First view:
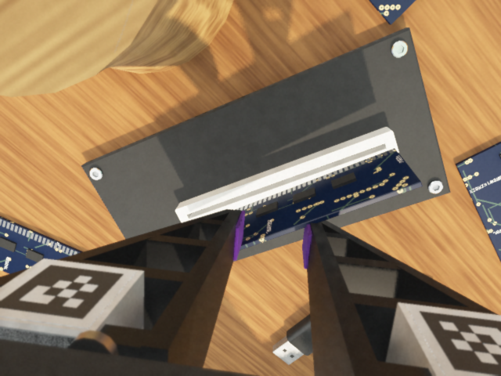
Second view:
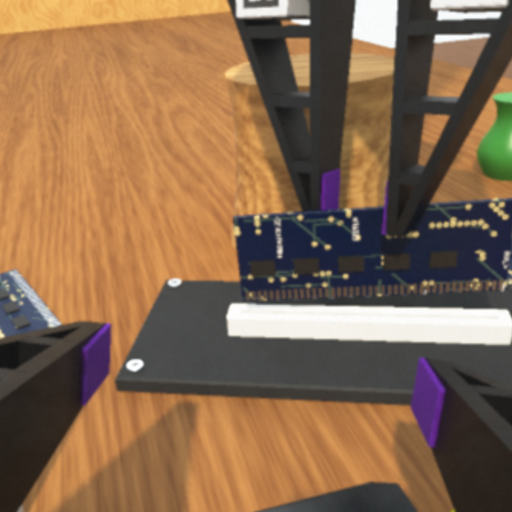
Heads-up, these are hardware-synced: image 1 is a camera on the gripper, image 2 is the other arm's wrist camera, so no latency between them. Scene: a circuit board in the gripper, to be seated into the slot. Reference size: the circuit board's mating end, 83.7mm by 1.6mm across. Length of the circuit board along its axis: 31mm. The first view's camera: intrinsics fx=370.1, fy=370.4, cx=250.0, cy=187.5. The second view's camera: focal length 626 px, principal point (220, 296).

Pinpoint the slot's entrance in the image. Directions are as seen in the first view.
(280, 183)
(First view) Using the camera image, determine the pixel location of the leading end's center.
(284, 191)
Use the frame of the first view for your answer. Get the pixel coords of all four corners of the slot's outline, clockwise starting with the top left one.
(189, 213), (381, 144), (383, 149), (191, 218)
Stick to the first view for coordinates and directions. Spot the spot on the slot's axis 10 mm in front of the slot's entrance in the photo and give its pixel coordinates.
(280, 193)
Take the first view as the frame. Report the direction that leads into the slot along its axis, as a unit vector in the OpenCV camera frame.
[0.08, -0.38, 0.92]
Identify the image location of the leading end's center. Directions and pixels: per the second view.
(369, 295)
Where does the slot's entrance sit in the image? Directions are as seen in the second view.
(364, 314)
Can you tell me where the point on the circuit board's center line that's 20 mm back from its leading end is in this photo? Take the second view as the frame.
(369, 239)
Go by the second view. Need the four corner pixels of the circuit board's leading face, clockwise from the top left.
(248, 299), (498, 288), (499, 291), (248, 301)
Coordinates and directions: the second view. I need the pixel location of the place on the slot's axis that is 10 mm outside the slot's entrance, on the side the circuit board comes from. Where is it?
(365, 288)
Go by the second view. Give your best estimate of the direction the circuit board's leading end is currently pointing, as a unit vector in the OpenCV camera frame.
[0.12, 0.86, 0.49]
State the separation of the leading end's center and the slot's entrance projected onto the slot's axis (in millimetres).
7.8
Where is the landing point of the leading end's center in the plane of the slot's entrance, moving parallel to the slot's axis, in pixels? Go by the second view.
(368, 315)
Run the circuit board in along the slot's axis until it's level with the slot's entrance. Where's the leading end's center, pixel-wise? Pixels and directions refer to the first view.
(284, 184)
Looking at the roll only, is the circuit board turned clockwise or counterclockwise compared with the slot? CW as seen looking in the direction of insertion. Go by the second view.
counterclockwise
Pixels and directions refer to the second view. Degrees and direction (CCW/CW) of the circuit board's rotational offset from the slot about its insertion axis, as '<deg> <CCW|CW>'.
2.8 CCW
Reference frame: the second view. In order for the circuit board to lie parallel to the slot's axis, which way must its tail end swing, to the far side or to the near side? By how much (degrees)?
0.8° to the far side
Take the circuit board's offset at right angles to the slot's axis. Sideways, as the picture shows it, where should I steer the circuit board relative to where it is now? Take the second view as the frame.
Further left
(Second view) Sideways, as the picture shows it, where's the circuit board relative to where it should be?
Too far right
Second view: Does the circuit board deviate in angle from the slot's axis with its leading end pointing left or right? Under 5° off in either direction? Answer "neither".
neither
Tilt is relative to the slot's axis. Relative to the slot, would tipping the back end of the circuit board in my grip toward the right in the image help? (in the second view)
Yes
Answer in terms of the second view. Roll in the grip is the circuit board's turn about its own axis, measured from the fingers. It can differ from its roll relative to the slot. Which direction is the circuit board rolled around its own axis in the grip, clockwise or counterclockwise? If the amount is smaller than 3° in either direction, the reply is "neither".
counterclockwise
